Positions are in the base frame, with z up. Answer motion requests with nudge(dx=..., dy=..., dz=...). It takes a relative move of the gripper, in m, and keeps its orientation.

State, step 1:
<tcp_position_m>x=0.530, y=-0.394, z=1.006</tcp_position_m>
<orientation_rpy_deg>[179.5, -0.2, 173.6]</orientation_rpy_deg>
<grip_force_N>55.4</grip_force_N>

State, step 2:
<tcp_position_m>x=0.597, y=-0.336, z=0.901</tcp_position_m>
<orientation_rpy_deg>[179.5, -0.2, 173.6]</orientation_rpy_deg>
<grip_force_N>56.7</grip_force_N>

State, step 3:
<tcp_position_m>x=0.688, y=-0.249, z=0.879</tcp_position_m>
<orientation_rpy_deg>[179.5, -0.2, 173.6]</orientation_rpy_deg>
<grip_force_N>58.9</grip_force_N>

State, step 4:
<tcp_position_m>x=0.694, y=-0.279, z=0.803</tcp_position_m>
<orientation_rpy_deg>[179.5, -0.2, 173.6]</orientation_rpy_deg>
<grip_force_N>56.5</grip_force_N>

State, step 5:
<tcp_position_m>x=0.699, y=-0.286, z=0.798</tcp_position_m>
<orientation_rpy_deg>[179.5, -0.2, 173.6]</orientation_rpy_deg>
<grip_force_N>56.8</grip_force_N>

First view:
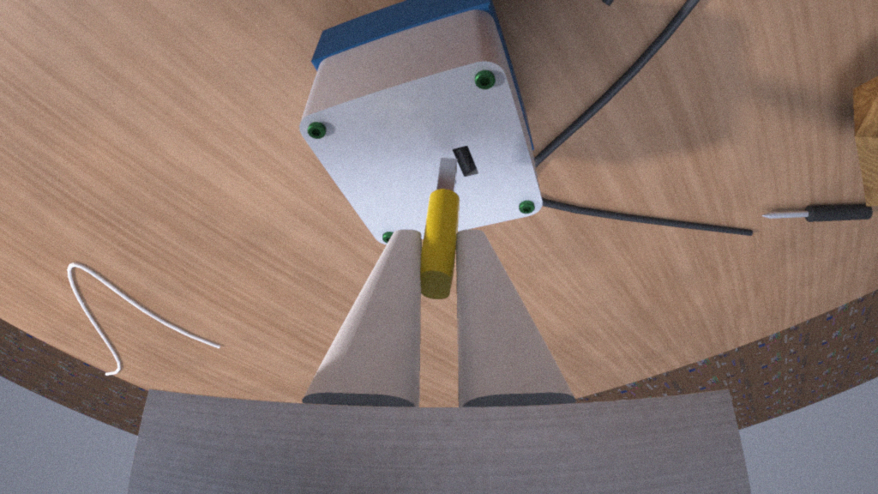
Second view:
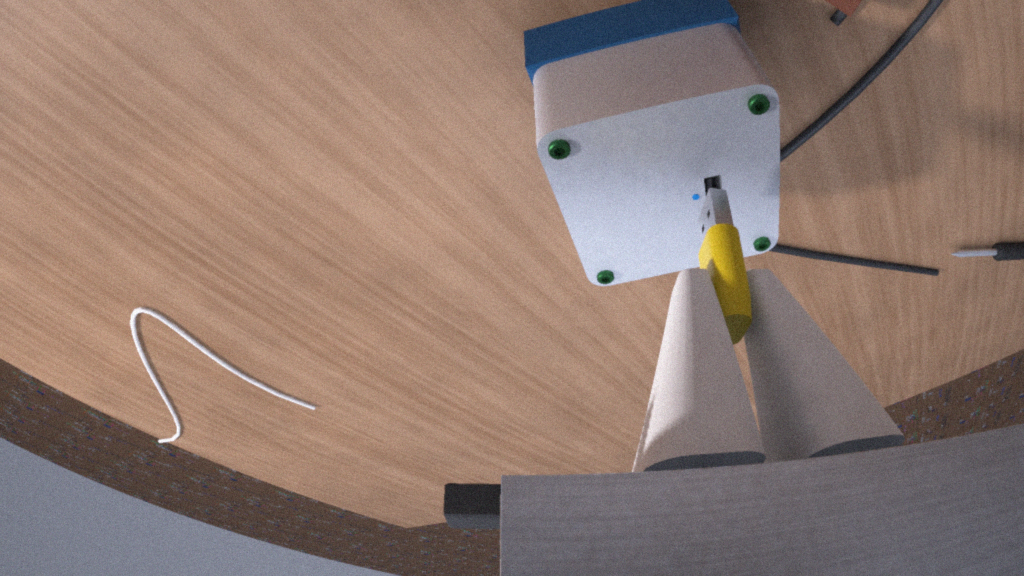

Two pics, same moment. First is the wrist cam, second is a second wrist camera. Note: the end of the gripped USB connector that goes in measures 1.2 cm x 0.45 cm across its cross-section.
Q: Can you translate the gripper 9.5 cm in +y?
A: nudge(dx=0.000, dy=0.095, dz=0.000)
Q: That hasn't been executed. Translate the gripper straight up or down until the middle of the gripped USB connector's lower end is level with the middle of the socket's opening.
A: nudge(dx=0.000, dy=0.000, dz=-0.012)
